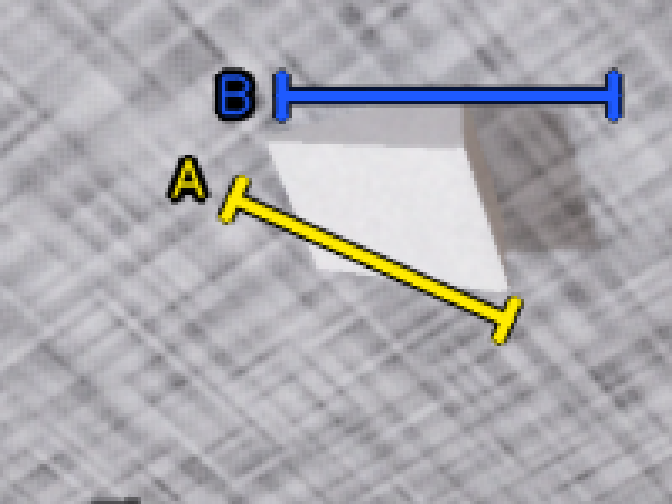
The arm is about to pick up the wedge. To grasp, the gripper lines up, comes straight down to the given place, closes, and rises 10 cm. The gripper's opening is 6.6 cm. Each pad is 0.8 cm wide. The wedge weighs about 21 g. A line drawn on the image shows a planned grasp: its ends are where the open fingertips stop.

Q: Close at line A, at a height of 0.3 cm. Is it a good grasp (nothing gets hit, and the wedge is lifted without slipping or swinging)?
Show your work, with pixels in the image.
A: Open fingertips: (234, 199) and (506, 320)
Way in: clear.
The fingers overlap it by 1.0 cm from their tips.
They meet a corner or a slope.
That's too steep for friction to hold.
Answer: No.
